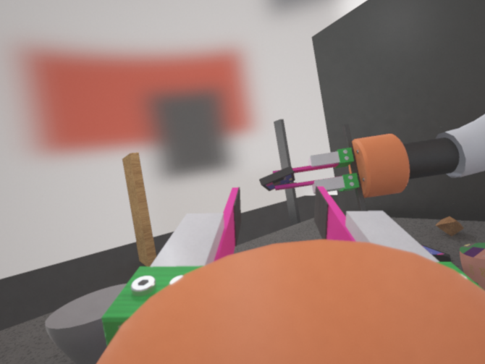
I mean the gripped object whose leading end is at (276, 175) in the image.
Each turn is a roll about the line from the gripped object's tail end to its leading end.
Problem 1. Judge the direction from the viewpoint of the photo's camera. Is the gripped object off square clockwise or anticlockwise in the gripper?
anticlockwise

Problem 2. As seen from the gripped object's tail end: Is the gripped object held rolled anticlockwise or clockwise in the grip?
clockwise
